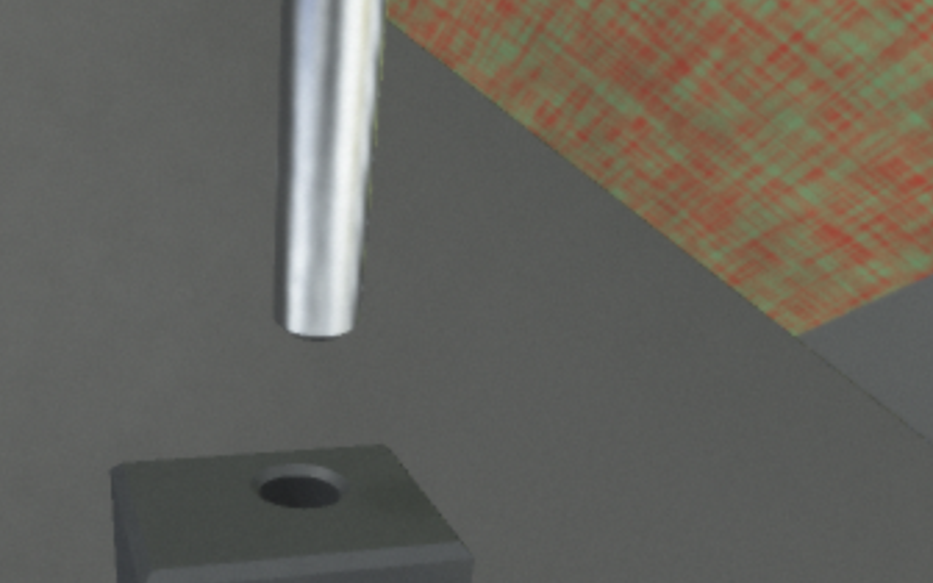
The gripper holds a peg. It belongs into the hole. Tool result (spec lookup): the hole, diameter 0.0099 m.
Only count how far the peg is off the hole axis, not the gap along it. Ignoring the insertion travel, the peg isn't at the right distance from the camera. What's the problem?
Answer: It's too close to the camera.

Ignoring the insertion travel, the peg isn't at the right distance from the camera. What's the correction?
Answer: Move it farther from the camera.

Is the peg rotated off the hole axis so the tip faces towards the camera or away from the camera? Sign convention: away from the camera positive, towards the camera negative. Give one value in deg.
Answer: 8

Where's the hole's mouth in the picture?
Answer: (300, 485)

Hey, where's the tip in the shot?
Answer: (316, 325)

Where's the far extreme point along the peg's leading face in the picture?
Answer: (316, 311)

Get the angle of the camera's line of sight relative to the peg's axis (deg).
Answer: 64°

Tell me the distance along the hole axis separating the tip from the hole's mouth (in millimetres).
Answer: 21.1 mm
